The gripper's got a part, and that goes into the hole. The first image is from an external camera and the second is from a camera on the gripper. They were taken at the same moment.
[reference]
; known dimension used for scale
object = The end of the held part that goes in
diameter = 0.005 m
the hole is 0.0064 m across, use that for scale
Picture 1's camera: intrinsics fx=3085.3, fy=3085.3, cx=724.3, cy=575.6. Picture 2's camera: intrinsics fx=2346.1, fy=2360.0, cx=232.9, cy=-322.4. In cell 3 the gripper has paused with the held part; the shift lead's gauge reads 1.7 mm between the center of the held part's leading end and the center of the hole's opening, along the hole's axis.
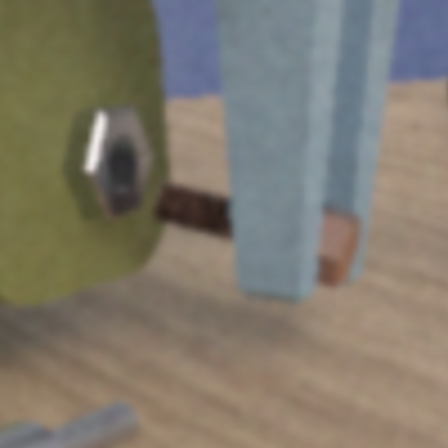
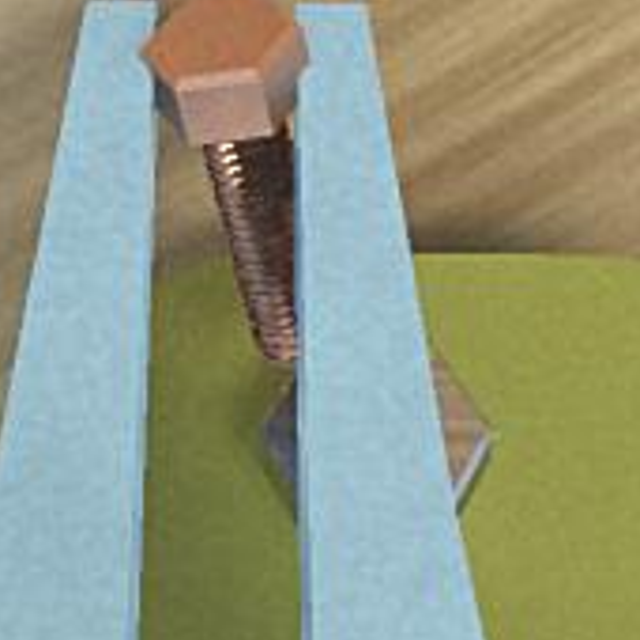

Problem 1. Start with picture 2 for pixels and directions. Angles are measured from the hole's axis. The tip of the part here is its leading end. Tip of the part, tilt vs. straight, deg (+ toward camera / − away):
15°

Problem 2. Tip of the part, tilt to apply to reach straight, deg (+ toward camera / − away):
-15°

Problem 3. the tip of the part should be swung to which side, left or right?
left

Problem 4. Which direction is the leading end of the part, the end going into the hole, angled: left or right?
right

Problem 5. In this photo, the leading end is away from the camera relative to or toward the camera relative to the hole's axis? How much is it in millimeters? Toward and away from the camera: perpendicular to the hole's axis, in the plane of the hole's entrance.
Away, 4.2 mm

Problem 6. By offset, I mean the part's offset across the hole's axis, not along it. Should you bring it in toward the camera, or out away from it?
In toward the camera

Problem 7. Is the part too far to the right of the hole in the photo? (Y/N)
N

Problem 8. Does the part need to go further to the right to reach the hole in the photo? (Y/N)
Y
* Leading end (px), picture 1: (160, 199)
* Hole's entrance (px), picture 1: (123, 163)
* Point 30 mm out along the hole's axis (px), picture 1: (369, 170)
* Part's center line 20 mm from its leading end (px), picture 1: (331, 247)
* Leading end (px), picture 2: (296, 337)
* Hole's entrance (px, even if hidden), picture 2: (376, 428)
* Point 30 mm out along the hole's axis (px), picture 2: (408, 119)
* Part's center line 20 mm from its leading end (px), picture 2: (226, 64)
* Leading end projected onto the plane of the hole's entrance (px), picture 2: (296, 353)
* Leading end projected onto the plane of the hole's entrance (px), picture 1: (146, 199)
